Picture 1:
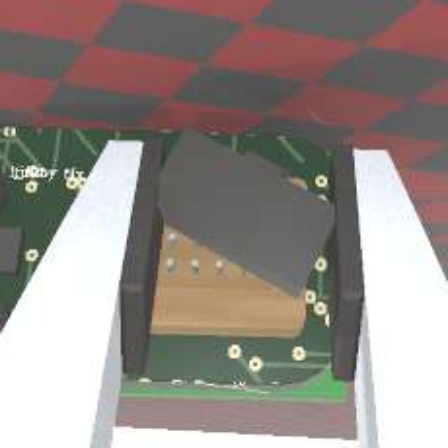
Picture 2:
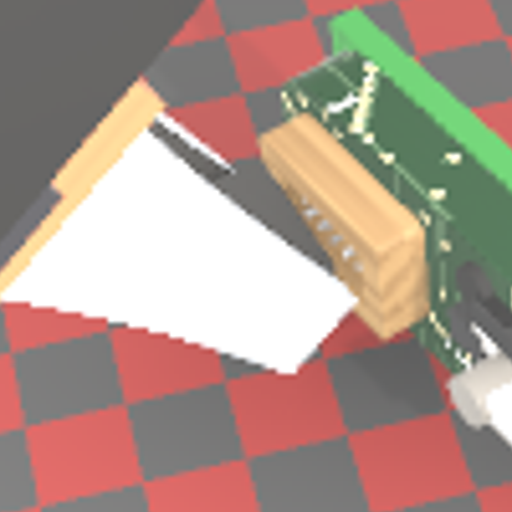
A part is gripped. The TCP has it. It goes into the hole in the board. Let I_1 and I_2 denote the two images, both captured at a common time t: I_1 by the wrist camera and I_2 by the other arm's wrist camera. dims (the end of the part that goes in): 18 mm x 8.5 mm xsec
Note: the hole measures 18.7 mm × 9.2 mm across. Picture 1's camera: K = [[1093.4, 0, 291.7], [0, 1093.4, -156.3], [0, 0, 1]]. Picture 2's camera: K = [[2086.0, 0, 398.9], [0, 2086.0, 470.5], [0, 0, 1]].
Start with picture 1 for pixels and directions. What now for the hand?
Swing the part's back end 2.8 deg right and 2.4 deg up in the image, pivoting on its leading end. Roll it 26.2 deg counterclockwise, as seen from its back end. Move the part 6.3 mm left and 2.1 mm down in the image. Then push it straight in.
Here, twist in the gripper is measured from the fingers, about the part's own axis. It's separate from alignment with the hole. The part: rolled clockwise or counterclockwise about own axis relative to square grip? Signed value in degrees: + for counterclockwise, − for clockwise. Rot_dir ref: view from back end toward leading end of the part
-26.1
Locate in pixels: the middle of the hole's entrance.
x=195, y=247
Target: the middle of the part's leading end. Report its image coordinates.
x=248, y=229
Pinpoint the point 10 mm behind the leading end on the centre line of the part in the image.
x=244, y=212
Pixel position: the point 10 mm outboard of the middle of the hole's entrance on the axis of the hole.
x=192, y=228
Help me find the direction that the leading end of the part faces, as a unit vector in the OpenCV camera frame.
[0.00, 0.49, 0.87]
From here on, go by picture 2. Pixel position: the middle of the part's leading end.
x=292, y=224
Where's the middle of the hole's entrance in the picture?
x=321, y=238
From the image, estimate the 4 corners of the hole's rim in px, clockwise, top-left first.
x=278, y=173, x=360, y=255, x=365, y=304, x=285, y=222
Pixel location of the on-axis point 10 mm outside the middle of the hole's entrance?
x=257, y=273
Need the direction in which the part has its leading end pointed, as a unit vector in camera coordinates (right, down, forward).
[0.79, -0.49, 0.37]
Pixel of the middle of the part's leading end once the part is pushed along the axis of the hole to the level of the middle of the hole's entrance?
x=296, y=222
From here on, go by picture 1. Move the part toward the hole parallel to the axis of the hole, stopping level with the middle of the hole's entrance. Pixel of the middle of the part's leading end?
x=248, y=230
